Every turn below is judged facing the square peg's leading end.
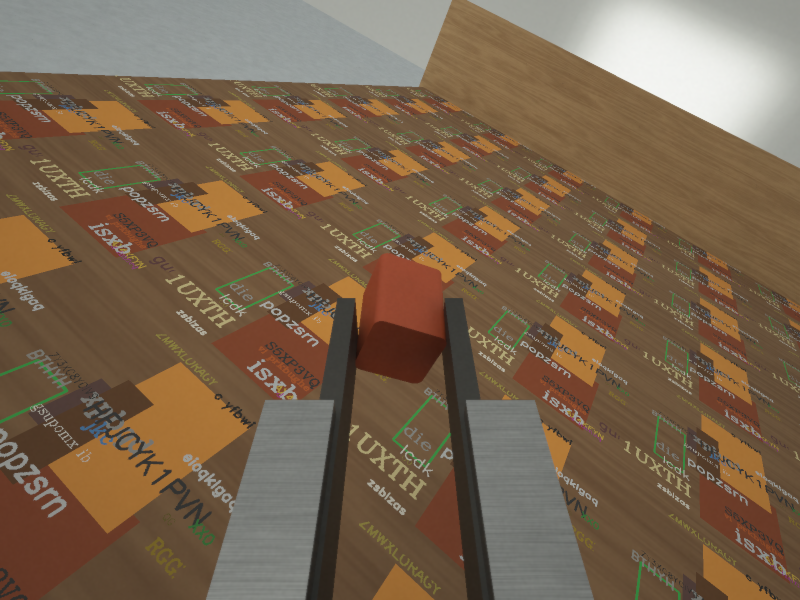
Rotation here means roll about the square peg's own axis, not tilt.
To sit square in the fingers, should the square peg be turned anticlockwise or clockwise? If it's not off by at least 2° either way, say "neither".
clockwise
